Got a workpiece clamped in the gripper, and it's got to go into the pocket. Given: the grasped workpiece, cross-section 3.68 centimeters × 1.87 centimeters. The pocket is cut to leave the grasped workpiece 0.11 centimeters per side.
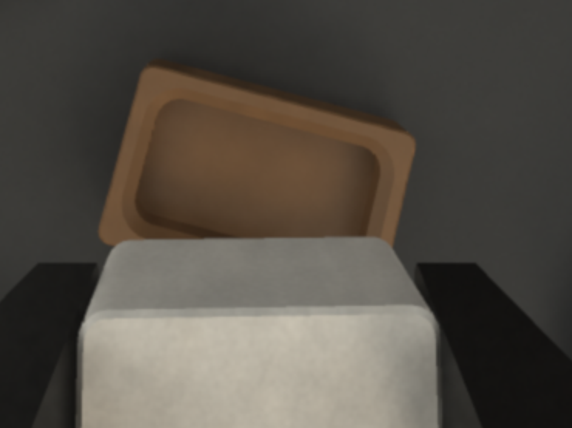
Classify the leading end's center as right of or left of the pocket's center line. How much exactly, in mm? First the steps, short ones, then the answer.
Leading end at [251, 313], pocket at [258, 187]
Gap along the axis ≈ 37.3 mm
Pushed straight in, it lands at [244, 235]
Its miss has a component of 14.3 px left
Scale that way ≈ 6.06 px/mm
Offset = 14.3 / 6.06 = 2.4 mm
Answer: left, 2.4 mm

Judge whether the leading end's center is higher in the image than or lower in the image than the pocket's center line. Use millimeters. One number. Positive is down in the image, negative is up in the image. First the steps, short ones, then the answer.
Leading end at [251, 313], pocket at [258, 187]
Gap along the axis ≈ 37.3 mm
Pushed straight in, it lands at [244, 235]
Its miss has a component of 47.9 px down in the image
Scale that way ≈ 6.33 px/mm
Offset = 47.9 / 6.33 = 7.6 mm
Answer: 7.6

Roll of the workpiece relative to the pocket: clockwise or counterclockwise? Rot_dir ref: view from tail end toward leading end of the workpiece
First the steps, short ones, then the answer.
Across its leading end, its midline runs from [111, 316] to [390, 311]
Matched to the pocket, that would run from [116, 278] to [386, 349]
So it's rolled about 15° counterclockwise
Answer: counterclockwise
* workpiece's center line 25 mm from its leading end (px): [259, 398]
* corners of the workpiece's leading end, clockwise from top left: [112, 244], [389, 240], [392, 384], [110, 389]
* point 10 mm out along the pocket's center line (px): [261, 201]
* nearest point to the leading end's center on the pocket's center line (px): [270, 251]
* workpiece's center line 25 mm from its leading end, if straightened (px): [259, 398]
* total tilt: 0°
